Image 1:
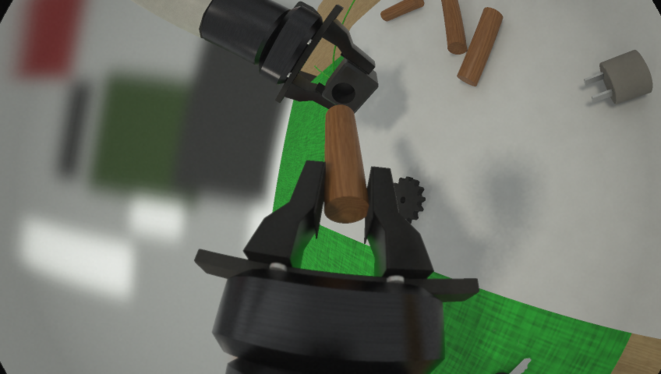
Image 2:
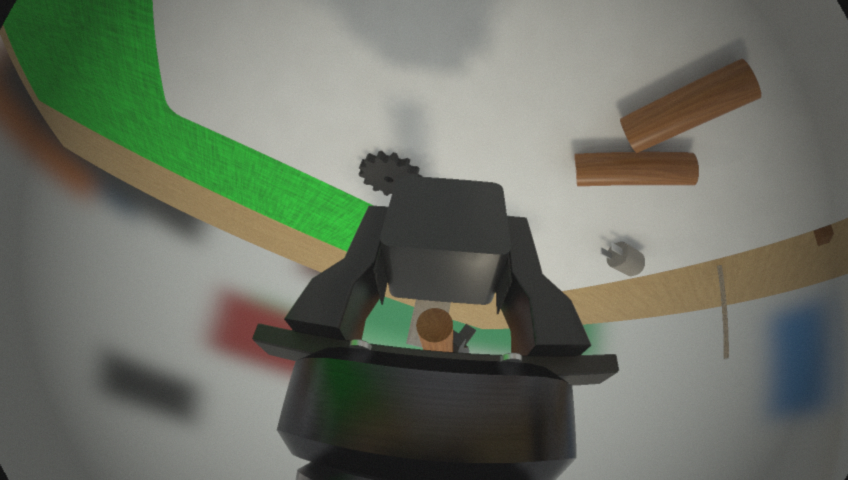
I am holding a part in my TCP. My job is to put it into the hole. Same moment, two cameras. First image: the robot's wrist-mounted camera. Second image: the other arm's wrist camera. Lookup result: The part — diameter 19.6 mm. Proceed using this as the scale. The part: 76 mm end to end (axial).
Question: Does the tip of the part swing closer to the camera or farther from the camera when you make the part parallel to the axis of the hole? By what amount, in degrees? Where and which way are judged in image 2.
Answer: 6° farther

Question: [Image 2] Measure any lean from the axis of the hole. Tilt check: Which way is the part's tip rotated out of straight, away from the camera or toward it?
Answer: The tip is rotated 6° toward the camera.

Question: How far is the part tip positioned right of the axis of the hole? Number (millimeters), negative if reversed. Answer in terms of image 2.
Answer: 2.9

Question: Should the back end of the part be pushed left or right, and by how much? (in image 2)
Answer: Left, 4°

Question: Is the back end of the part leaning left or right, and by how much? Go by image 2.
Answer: Right, 4°
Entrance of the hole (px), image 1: [343, 93]
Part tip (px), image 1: [340, 117]
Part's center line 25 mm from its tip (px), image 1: [341, 139]
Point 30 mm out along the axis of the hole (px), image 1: [340, 109]
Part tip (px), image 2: [434, 324]
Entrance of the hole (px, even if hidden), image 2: [430, 272]
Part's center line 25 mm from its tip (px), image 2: [436, 338]
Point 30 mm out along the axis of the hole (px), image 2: [429, 308]
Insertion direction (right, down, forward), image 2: [0.00, -0.65, -0.76]
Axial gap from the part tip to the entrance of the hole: 46.6 mm
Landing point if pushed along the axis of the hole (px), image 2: [437, 274]
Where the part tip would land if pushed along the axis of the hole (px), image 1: [344, 90]
